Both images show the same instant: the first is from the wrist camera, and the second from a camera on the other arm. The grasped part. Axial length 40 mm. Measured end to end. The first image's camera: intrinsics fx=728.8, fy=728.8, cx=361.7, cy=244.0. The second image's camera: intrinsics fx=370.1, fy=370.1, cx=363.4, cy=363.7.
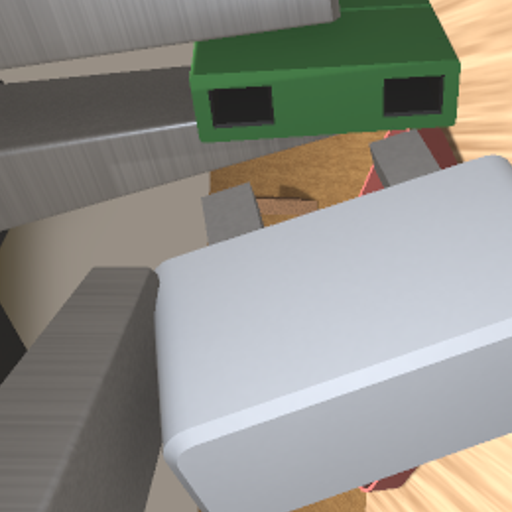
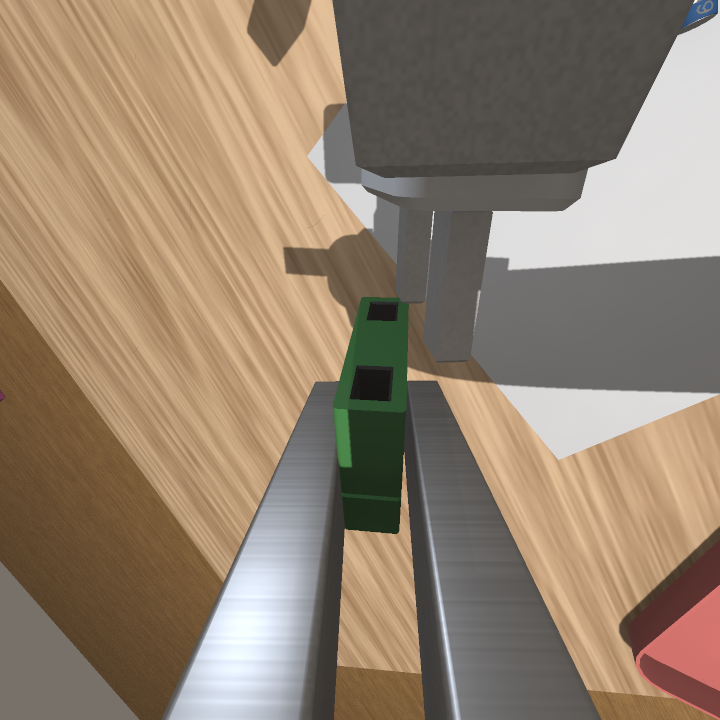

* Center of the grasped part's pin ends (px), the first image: [312, 172]
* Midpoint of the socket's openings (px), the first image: [328, 102]
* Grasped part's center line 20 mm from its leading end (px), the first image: [350, 275]
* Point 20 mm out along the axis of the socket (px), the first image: [344, 191]
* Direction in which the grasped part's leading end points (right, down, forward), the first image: [-0.26, -0.62, 0.74]
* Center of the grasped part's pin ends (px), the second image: [423, 320]
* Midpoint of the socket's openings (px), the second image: [378, 341]
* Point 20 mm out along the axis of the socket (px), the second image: [378, 213]
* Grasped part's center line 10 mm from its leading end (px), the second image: [430, 251]
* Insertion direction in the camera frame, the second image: [0.02, 0.82, 0.58]
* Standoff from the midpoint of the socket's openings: 5.6 mm
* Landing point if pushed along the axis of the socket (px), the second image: [421, 352]
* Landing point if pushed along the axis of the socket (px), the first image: [309, 149]
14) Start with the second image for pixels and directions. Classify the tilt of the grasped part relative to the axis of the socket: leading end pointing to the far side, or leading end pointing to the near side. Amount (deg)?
8° to the near side
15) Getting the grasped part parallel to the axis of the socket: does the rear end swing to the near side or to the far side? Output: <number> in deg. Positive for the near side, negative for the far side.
8
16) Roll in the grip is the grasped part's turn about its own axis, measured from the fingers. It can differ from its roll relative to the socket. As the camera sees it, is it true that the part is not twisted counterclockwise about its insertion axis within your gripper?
No
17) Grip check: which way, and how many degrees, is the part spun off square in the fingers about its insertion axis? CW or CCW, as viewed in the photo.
CCW 11°
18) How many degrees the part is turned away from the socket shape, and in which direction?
11° counterclockwise
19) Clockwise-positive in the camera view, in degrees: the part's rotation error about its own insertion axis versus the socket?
-11°
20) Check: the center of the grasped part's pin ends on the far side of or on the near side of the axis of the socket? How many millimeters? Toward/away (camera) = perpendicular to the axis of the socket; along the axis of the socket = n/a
2.9 mm to the near side
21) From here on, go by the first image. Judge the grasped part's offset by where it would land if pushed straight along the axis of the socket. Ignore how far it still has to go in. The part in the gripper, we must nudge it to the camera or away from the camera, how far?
To the camera, 6.7 mm.
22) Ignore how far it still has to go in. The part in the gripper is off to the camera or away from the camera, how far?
Away from the camera, 6.7 mm.
